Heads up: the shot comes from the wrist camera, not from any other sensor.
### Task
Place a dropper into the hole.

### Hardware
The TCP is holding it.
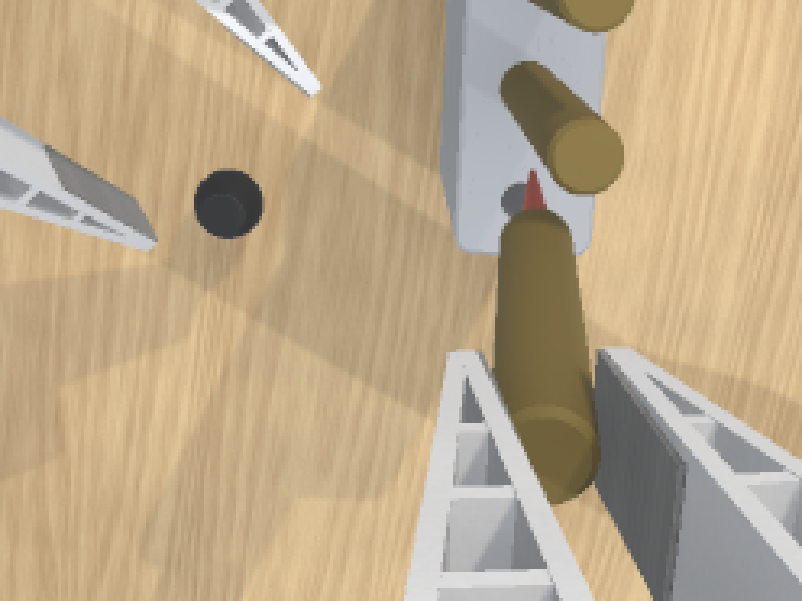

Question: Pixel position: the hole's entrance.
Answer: [520, 201]
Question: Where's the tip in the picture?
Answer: [532, 173]
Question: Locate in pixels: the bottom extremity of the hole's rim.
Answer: [520, 220]
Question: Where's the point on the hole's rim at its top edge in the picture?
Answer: [521, 182]
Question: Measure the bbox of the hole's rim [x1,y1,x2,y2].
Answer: [501, 182, 539, 220]
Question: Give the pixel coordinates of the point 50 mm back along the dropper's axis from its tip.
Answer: [536, 245]
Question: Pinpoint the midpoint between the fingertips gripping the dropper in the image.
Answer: [536, 413]
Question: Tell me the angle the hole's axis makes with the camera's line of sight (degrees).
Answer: 15°
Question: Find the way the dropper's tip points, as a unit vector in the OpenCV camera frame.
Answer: [0.17, -0.21, 0.96]
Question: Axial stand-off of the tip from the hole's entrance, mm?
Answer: Unclear from nearly end-on: roughly 12 to 40 mm. A side view would settle it.
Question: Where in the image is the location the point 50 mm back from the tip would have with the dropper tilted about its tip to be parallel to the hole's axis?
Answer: [567, 234]
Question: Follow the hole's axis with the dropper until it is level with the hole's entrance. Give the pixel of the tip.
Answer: [523, 156]
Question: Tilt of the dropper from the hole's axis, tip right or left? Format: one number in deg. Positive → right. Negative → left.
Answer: 6
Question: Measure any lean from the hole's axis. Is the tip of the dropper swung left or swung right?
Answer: It's swung right.
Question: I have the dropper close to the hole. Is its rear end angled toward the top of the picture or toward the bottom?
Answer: Bottom
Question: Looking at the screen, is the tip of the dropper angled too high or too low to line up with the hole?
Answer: Too high
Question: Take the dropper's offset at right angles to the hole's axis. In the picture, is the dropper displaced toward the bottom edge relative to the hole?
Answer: No
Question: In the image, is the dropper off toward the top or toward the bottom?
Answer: Top
